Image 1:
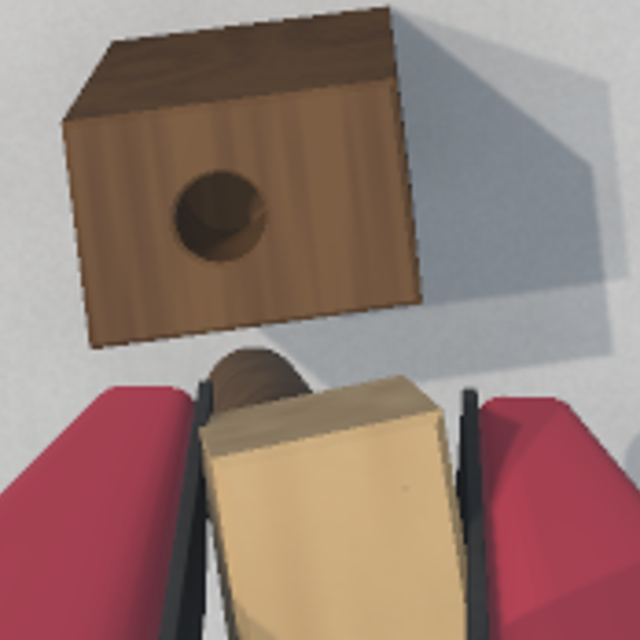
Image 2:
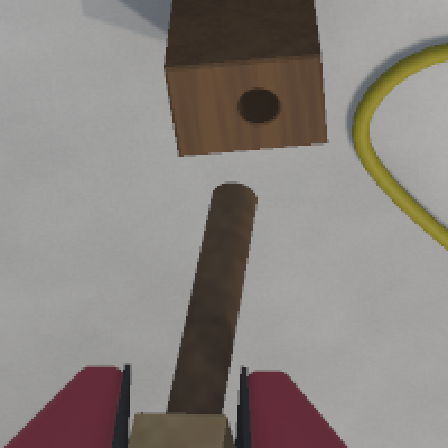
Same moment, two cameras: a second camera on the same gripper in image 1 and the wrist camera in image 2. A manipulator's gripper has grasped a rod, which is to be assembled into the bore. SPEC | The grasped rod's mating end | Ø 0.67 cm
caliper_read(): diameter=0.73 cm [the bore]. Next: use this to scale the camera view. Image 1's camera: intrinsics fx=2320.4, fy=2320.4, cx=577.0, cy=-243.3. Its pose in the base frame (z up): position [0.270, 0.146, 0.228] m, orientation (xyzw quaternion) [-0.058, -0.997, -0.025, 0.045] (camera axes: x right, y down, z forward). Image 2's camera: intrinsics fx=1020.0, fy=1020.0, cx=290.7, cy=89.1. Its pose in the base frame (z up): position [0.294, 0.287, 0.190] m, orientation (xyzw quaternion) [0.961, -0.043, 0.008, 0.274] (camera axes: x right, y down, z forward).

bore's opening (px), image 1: (220, 218)
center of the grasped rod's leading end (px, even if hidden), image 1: (251, 396)
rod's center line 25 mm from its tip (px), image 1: (288, 457)
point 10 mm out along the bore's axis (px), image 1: (212, 250)
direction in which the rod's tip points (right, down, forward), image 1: [-0.22, 0.13, 0.97]
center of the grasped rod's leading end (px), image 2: (235, 195)
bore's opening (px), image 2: (258, 107)
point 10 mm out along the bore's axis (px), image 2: (259, 139)
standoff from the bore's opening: 3.1 cm
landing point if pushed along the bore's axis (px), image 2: (236, 84)
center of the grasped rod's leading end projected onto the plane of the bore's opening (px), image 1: (269, 273)

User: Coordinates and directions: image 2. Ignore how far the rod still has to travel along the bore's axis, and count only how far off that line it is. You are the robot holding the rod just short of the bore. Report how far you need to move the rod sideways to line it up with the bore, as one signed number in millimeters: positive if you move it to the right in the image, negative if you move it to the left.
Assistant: +4 mm

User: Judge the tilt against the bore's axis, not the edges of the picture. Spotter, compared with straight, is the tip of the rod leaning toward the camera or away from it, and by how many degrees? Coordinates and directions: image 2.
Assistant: Toward the camera, 10°

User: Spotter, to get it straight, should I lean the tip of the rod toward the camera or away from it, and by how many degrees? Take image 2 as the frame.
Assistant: Away from the camera, 10°

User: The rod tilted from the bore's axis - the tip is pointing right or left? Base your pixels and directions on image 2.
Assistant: right

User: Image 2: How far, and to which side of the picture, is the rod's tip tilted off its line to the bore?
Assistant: 8° to the right

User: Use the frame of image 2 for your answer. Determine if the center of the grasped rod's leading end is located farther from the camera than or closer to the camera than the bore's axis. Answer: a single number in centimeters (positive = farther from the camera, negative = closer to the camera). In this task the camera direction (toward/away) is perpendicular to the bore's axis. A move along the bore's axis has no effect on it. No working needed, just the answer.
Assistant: -0.5

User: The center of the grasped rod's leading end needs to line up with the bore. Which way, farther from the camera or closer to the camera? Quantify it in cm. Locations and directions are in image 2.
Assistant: 0.5 cm farther

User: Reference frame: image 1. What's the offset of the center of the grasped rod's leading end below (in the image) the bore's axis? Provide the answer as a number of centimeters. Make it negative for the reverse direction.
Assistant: +0.5
